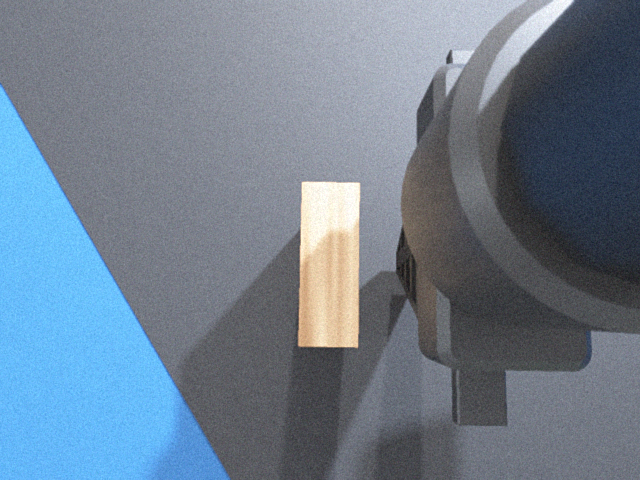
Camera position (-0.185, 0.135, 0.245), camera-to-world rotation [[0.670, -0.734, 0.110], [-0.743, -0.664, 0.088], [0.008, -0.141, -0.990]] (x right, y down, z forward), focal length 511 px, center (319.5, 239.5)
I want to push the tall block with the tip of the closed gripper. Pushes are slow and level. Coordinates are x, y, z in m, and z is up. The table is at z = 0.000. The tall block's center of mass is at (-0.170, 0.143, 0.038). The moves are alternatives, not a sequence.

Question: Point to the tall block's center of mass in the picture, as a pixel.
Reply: (327, 271)

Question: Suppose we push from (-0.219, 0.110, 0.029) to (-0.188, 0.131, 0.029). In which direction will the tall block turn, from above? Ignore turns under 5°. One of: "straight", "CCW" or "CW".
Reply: straight

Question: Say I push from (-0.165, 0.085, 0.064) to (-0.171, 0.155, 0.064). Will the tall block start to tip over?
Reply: Yes.

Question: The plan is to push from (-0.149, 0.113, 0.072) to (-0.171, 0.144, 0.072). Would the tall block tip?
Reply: Yes.
